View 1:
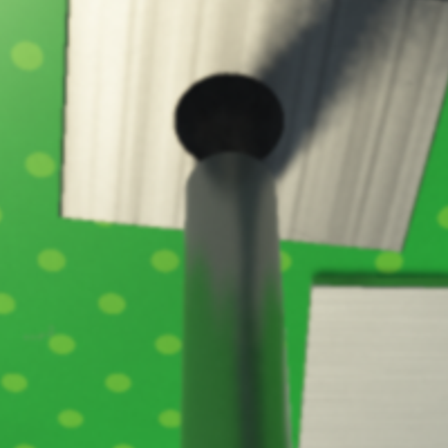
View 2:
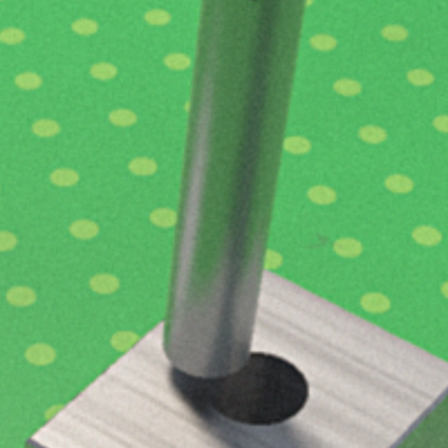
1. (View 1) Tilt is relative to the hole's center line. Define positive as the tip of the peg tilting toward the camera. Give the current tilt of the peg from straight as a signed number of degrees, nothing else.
-2

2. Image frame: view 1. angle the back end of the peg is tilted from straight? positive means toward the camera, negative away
+2°

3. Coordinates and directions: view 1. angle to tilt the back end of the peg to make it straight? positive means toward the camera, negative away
-2°

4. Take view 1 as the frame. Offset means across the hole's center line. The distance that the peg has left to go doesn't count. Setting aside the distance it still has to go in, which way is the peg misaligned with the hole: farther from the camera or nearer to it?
Farther

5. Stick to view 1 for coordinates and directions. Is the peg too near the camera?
No
